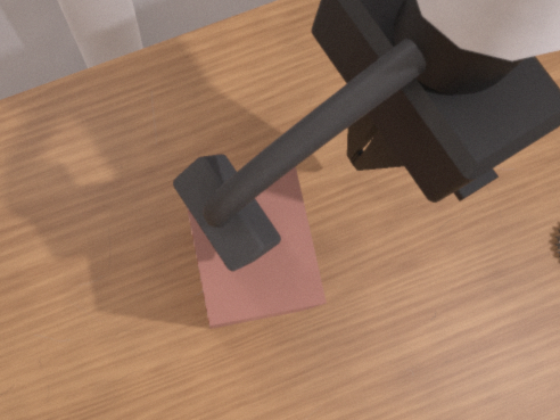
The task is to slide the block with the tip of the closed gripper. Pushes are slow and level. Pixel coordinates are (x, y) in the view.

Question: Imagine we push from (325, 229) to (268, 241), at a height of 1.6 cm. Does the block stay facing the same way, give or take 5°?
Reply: No.
